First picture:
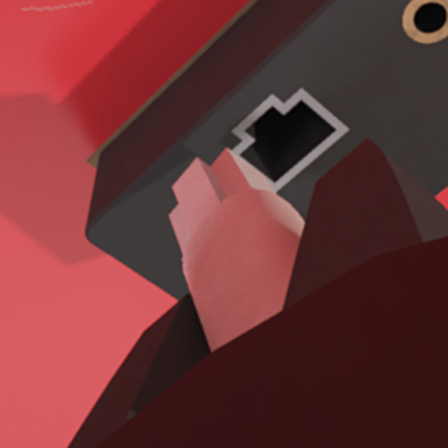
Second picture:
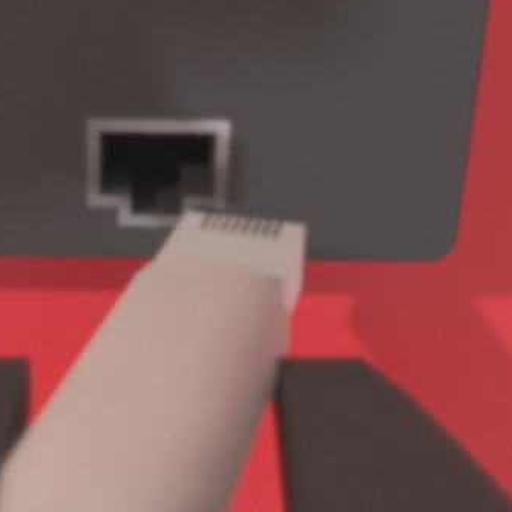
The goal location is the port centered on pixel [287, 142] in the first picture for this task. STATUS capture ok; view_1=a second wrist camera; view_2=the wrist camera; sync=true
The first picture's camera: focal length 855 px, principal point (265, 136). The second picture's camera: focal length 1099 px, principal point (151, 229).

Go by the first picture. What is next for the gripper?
Tilt the grasped plug's tail end 12° left and 11° away from the camera, pivoting on its tip. Shift the grasped plug 10.1 mm right and 1.6 mm toward the camera. Then push it straight in.
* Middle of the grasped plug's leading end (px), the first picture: (216, 194)
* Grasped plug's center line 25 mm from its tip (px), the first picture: (264, 288)
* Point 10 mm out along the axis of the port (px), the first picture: (294, 184)
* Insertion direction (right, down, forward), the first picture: [-0.06, -0.53, 0.85]
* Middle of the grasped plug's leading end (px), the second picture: (244, 248)
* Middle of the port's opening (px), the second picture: (157, 164)
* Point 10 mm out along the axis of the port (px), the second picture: (158, 200)
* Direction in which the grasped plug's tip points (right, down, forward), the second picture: [0.28, -0.39, 0.88]
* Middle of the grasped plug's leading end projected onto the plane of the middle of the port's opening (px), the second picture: (238, 214)
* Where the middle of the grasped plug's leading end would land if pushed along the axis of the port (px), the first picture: (215, 158)
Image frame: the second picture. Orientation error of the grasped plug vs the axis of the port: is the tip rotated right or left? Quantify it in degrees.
Right, 16°
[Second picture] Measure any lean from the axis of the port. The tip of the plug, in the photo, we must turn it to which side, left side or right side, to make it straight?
left
